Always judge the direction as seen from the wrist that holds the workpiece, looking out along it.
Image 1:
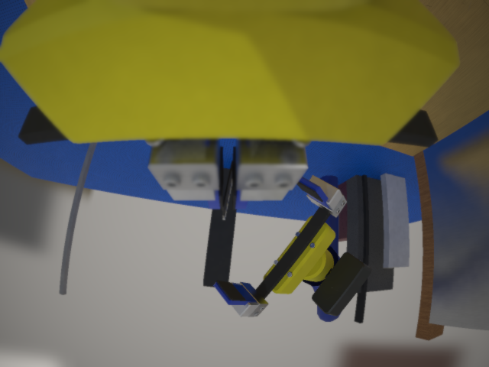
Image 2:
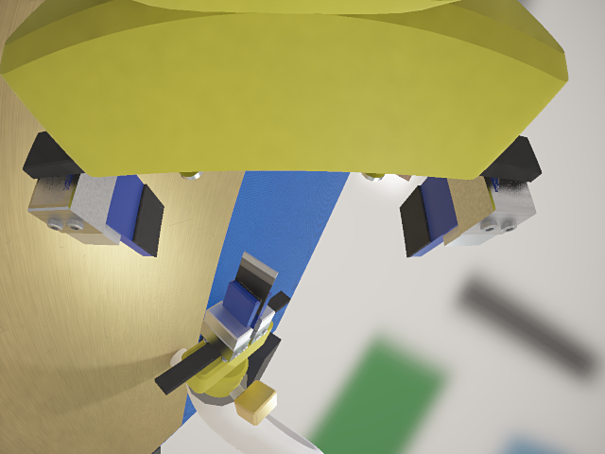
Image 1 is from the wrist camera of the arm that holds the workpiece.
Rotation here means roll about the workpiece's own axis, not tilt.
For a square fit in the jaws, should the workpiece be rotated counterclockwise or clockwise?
counterclockwise

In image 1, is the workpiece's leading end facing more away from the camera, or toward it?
away

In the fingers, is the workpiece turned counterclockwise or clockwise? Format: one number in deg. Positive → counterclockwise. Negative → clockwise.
-11
